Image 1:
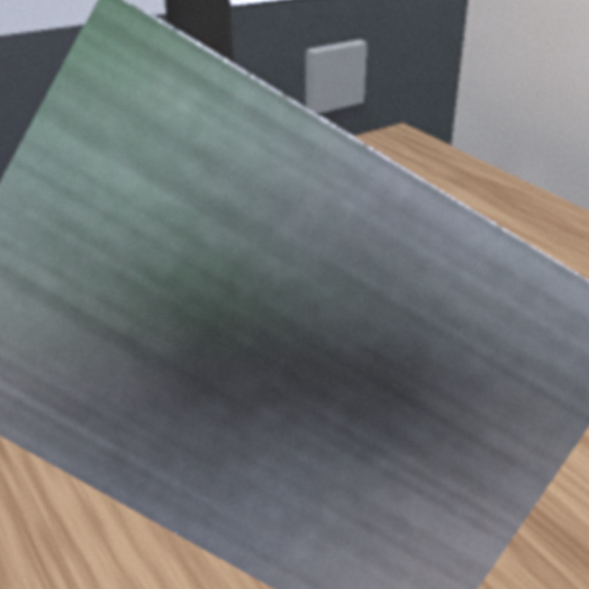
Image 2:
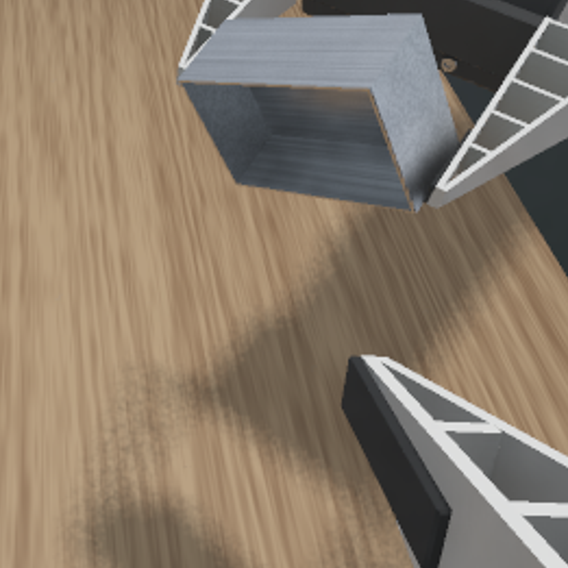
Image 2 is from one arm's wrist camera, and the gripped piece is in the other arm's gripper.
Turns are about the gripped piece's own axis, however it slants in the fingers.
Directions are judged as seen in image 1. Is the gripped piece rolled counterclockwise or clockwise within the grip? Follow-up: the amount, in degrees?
Clockwise, 28.9°

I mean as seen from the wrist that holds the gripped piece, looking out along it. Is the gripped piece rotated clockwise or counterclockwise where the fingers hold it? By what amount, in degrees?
Clockwise, 28.9°

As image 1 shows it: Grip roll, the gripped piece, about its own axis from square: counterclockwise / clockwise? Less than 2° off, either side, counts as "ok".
Clockwise
